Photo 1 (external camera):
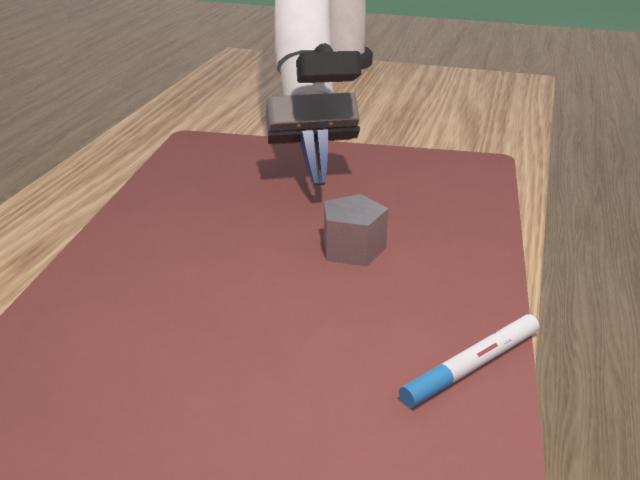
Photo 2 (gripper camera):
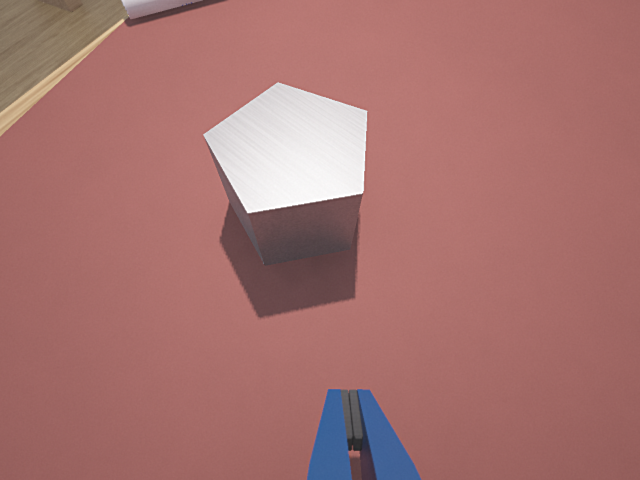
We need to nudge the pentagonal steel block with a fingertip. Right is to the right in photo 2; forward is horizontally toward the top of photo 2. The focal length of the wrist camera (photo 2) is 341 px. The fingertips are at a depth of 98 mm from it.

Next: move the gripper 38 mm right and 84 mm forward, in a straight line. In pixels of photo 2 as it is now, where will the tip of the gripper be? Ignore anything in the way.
(433, 167)

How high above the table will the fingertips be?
31 mm

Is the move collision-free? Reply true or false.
true
